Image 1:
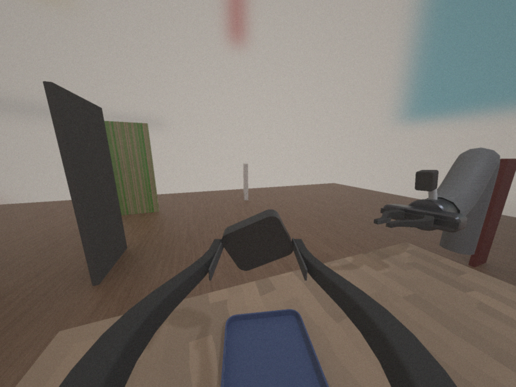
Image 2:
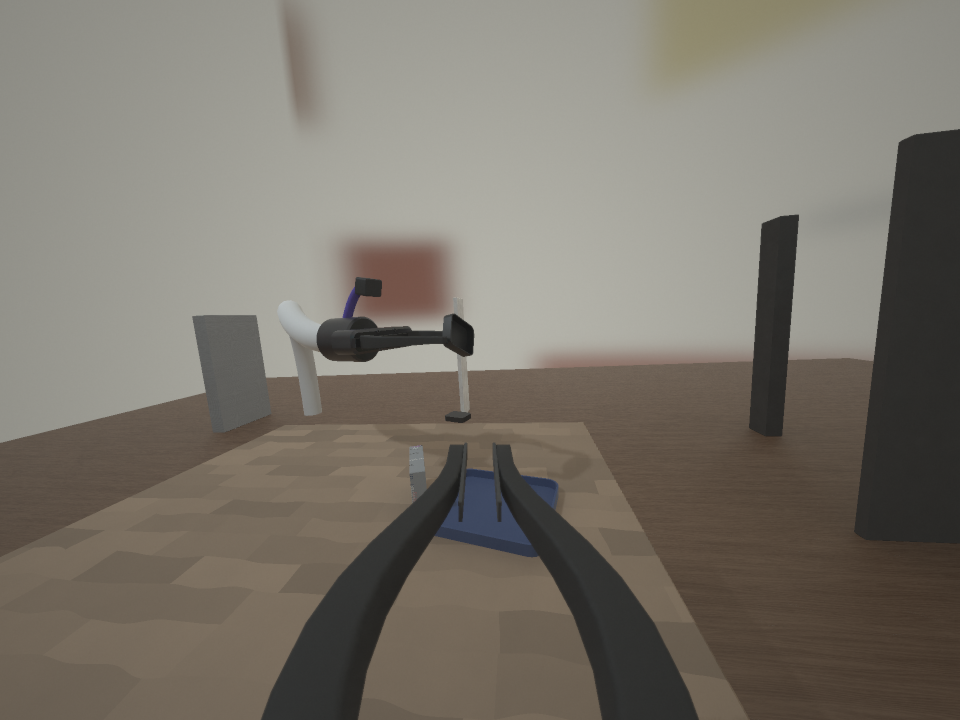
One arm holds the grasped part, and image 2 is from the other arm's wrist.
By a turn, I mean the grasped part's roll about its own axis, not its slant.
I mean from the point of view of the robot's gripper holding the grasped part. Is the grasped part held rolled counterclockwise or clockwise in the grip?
counterclockwise
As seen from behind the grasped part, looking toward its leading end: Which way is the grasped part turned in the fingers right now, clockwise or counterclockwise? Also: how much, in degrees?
26.3 deg counterclockwise
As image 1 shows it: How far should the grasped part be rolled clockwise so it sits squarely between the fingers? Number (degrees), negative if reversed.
+26.3
